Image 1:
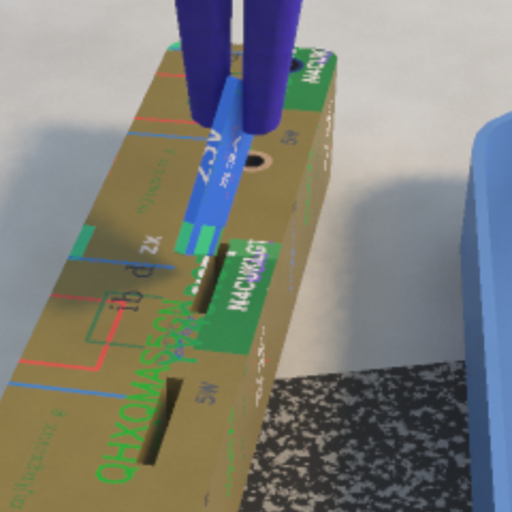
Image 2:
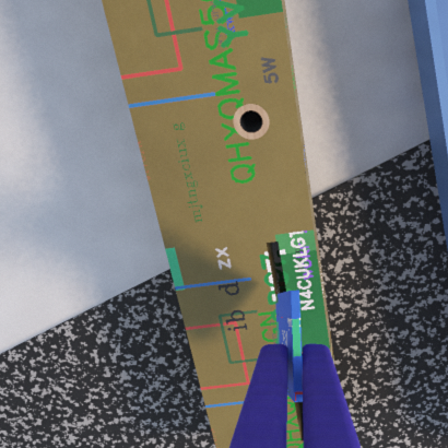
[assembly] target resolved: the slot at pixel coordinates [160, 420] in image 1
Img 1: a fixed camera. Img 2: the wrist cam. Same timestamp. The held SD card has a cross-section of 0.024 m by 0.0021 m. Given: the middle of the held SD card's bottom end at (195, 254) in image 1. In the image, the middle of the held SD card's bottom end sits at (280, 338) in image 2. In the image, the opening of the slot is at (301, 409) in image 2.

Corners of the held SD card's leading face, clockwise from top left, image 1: (173, 252), (205, 253), (215, 256), (184, 255)
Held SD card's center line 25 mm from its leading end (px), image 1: (236, 122)
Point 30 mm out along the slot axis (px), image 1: (158, 274)
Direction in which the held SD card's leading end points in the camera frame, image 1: [-0.28, 0.93, 0.23]
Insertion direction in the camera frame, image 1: [0.05, 0.75, 0.65]
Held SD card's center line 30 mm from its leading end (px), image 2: (295, 344)
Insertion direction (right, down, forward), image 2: [0.00, -0.41, 0.91]
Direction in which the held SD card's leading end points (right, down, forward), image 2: [-0.13, 0.14, 0.98]
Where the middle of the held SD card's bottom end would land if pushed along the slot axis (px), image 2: (281, 315)
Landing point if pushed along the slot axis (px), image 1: (195, 307)
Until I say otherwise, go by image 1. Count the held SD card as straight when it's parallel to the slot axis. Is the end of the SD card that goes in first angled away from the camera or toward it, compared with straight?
toward
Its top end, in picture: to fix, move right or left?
left
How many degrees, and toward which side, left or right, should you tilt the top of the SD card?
18 degrees, left
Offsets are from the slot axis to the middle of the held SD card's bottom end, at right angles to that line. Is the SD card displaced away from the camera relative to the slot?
Yes
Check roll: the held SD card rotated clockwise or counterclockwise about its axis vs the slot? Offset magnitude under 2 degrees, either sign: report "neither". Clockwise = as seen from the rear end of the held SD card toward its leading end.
Clockwise
